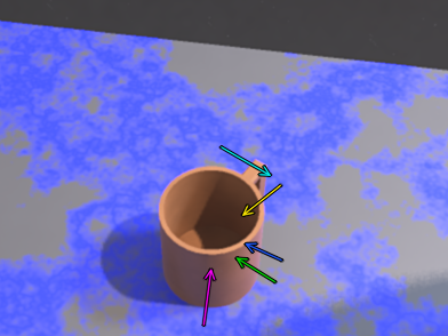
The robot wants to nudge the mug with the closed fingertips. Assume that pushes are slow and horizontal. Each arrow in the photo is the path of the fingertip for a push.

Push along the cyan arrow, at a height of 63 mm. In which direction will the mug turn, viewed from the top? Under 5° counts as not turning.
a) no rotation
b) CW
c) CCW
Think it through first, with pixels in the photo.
The push goes from [221, 147] to [269, 175].
In the photo, it goes mostly right.
The center of mass is at [215, 237]. Projected to the push's height, it's at [216, 218].
The push's line passes above the center of mass.
Pushing right, above the center of mass, turns it clockwise.
Answer: b
